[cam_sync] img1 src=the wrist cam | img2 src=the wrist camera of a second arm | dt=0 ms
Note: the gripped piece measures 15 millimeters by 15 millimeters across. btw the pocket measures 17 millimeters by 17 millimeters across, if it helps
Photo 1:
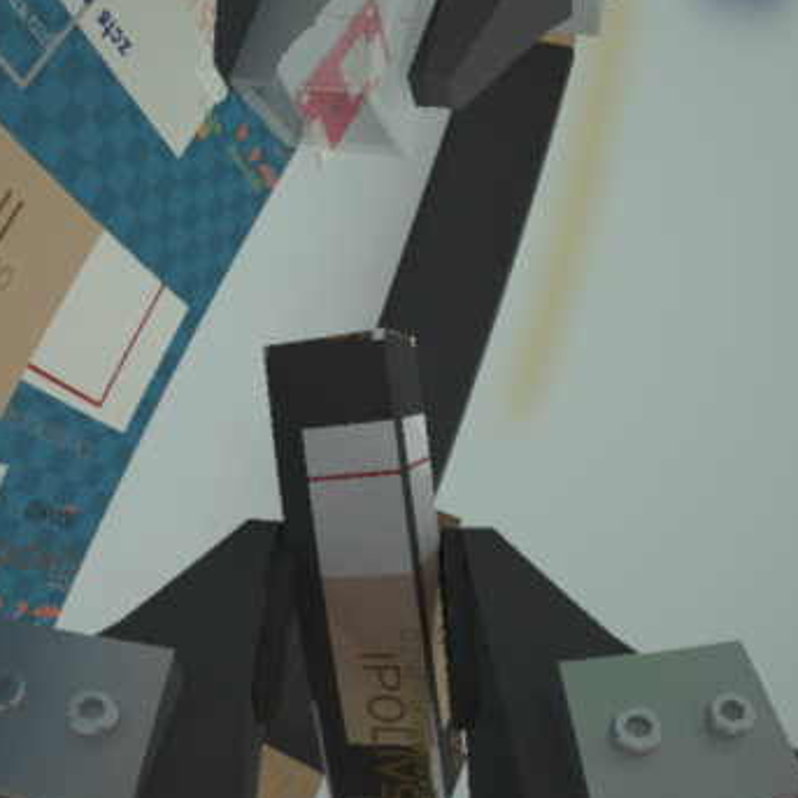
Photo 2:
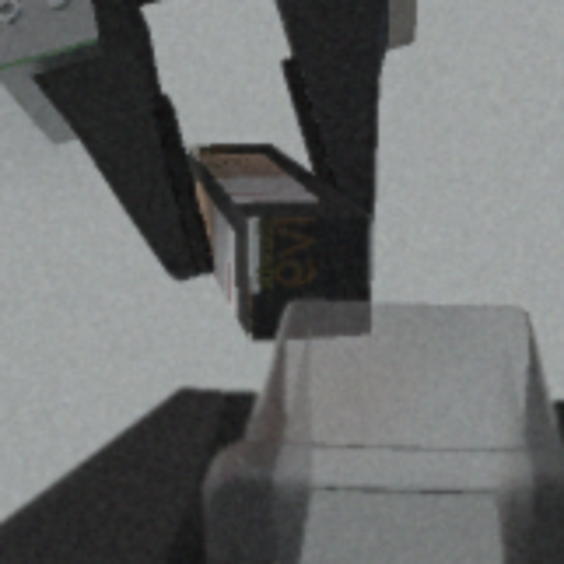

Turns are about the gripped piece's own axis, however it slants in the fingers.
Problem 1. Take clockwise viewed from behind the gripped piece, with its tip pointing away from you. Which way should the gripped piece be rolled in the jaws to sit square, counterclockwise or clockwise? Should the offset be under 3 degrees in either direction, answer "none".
Clockwise
